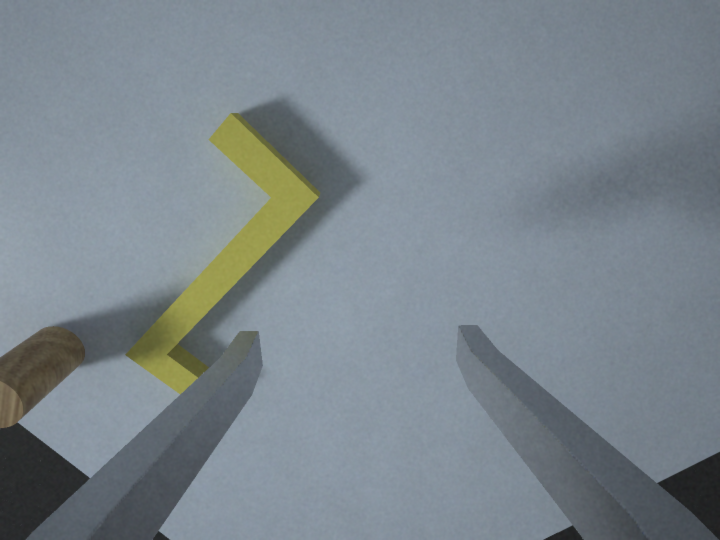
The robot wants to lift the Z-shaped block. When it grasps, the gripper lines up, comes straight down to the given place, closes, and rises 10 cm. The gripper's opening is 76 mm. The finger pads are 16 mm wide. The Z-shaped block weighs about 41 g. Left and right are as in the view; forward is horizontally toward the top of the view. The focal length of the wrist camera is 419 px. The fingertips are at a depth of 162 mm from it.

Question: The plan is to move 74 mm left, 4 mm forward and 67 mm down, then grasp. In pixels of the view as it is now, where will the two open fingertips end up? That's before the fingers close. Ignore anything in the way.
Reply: (146, 277) and (290, 274)

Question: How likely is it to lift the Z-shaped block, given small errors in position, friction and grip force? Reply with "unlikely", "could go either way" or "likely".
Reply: likely
